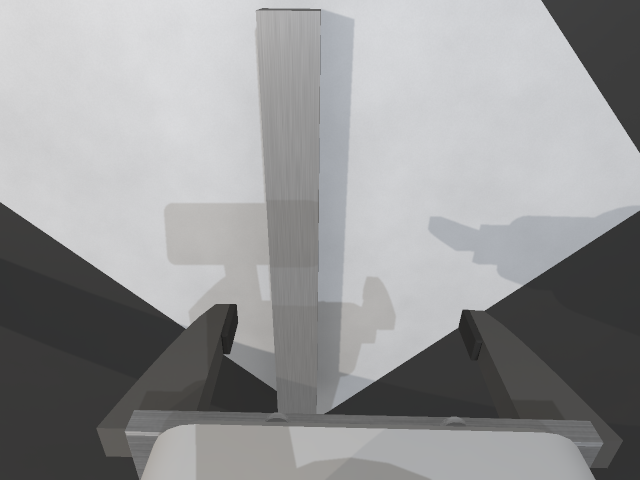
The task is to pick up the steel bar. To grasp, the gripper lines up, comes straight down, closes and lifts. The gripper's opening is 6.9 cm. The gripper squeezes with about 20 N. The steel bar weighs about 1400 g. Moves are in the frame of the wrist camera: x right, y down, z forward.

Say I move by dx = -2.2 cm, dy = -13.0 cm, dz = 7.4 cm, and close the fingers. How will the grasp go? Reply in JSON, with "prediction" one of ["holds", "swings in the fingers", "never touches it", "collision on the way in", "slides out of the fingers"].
{"prediction": "swings in the fingers"}

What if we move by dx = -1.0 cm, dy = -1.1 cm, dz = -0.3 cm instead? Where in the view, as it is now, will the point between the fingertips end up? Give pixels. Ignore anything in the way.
(315, 281)

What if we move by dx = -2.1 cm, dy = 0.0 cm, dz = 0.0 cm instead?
(280, 315)
